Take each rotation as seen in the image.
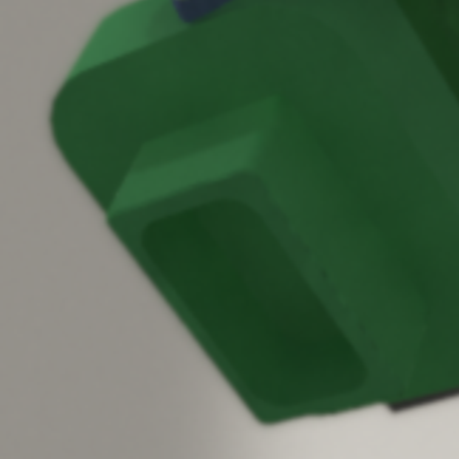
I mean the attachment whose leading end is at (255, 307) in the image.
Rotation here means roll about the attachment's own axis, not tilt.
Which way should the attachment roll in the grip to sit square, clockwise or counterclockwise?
clockwise
